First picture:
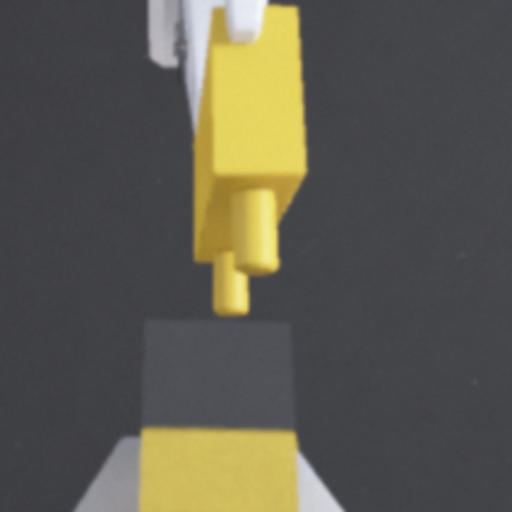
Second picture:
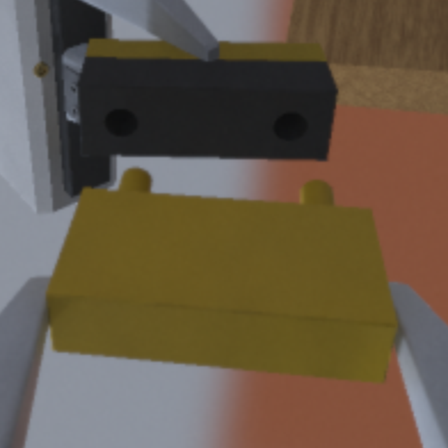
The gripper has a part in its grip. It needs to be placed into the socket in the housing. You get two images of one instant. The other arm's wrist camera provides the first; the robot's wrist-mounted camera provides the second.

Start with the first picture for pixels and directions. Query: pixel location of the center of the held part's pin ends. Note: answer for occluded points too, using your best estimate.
(241, 295)
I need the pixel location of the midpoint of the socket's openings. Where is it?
(205, 362)
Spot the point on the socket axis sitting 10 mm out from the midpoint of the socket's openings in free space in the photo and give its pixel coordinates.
(205, 304)
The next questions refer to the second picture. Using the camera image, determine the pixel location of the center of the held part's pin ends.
(225, 184)
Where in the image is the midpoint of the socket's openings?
(205, 124)
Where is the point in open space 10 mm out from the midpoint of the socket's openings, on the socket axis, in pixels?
(206, 150)
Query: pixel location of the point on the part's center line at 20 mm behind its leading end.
(221, 249)
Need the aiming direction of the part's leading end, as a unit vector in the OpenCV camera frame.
[0.12, -0.47, 0.87]
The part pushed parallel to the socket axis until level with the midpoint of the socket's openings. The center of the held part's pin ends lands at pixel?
(222, 149)
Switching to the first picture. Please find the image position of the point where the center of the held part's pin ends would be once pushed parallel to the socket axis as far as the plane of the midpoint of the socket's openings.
(243, 367)
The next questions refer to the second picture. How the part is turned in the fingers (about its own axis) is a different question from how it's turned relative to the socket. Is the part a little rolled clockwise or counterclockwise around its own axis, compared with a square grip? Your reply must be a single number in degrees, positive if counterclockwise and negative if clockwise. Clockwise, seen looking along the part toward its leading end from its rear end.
0
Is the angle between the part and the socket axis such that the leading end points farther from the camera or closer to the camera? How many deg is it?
1 degree farther
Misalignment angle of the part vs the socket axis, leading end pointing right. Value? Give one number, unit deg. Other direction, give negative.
5
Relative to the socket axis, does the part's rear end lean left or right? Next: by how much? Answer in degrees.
5 degrees left
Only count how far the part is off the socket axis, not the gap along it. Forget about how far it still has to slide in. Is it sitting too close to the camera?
No
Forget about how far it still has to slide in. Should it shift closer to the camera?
Yes
